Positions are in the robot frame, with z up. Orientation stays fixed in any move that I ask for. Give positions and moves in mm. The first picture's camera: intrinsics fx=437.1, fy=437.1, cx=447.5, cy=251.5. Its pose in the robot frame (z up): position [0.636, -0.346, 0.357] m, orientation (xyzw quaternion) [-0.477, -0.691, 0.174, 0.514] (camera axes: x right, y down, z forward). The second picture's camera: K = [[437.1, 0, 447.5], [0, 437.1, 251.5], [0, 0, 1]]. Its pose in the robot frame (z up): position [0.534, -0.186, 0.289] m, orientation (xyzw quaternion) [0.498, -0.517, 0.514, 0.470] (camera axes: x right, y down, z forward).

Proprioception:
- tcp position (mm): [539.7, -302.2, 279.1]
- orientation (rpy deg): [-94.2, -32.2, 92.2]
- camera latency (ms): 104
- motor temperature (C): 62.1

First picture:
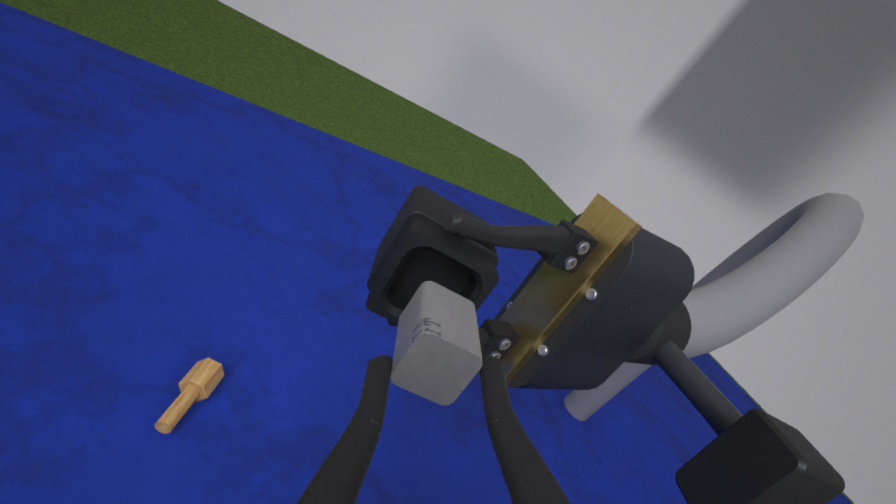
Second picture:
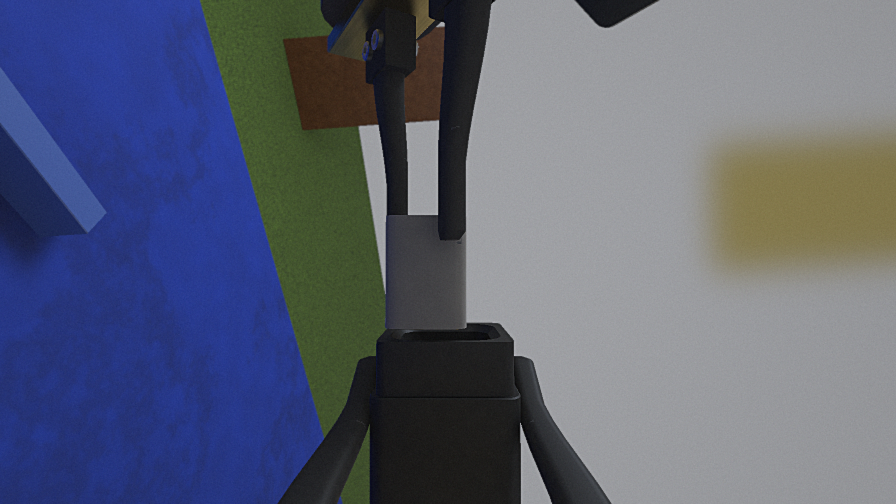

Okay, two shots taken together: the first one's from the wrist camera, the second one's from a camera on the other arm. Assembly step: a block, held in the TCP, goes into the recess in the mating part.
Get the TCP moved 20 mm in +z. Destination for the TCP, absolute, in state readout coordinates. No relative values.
[539.7, -302.2, 299.1]
